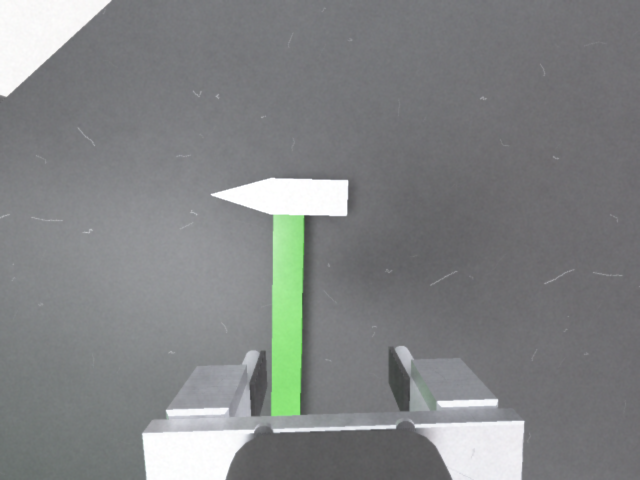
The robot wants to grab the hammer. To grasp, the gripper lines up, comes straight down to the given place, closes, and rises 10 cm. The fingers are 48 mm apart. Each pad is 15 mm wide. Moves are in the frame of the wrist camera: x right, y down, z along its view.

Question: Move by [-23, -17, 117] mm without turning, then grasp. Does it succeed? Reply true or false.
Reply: true

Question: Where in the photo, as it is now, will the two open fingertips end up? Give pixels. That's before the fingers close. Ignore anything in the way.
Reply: [260, 284] and [325, 283]

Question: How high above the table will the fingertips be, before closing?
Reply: 4 mm

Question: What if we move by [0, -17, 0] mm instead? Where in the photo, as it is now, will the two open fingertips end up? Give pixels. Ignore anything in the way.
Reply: [266, 324] and [388, 321]
